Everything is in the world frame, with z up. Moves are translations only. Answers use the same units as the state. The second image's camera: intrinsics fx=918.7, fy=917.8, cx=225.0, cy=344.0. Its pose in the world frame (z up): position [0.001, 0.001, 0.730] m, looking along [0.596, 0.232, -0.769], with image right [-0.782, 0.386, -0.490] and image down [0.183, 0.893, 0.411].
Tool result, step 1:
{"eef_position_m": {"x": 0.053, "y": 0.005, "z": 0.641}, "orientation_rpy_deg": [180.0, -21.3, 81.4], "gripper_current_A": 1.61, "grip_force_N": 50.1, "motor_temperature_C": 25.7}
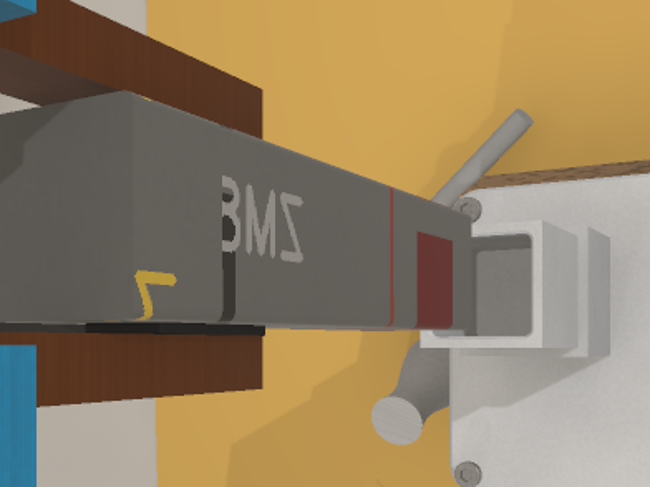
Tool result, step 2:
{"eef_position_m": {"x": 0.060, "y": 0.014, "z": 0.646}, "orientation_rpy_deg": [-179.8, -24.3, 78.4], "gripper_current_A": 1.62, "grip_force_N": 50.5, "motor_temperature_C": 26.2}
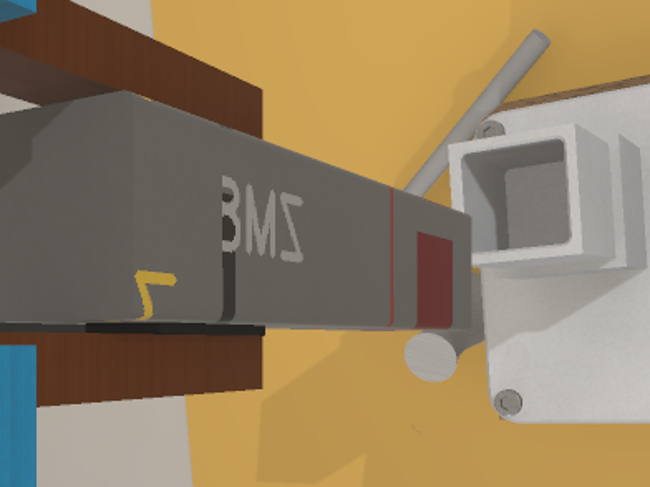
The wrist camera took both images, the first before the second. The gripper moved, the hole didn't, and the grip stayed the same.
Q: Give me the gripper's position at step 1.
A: {"x": 0.053, "y": 0.005, "z": 0.641}
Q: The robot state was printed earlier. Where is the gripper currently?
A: {"x": 0.060, "y": 0.014, "z": 0.646}
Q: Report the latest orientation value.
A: [-179.8, -24.3, 78.4]
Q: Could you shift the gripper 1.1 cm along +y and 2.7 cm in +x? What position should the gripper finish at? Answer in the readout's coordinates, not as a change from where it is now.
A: {"x": 0.087, "y": 0.025, "z": 0.646}
